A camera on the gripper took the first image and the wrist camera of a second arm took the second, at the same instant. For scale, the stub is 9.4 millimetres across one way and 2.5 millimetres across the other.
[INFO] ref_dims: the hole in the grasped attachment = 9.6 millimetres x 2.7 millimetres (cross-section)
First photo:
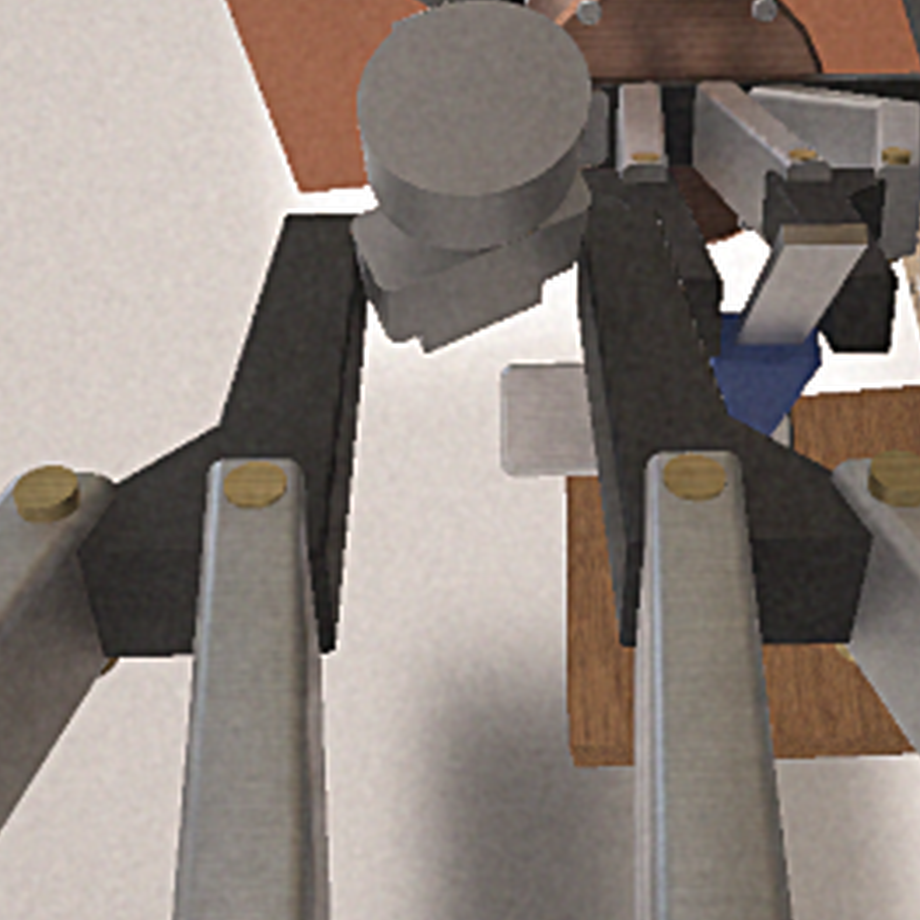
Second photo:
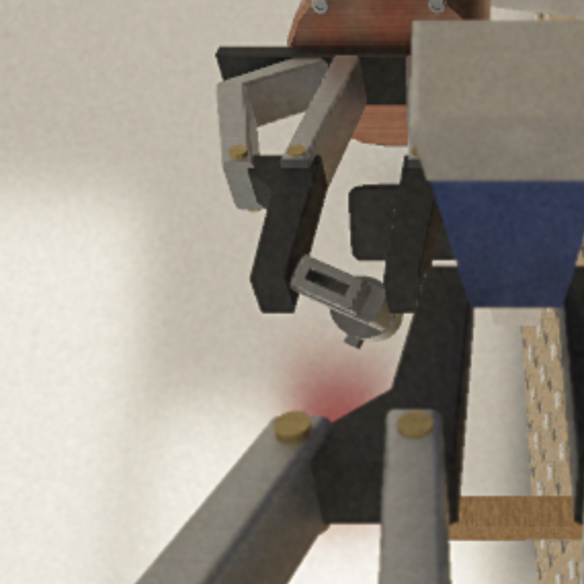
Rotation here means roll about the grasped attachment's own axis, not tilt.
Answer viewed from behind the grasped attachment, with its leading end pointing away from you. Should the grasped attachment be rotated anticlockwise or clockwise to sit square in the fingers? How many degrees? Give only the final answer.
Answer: 24 degrees clockwise

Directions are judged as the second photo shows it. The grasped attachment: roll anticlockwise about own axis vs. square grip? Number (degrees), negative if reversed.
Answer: -24

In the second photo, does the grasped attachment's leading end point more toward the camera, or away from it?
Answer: toward

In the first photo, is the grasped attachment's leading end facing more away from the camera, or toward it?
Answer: away

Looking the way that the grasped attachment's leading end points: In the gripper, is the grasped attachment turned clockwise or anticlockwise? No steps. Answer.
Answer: anticlockwise
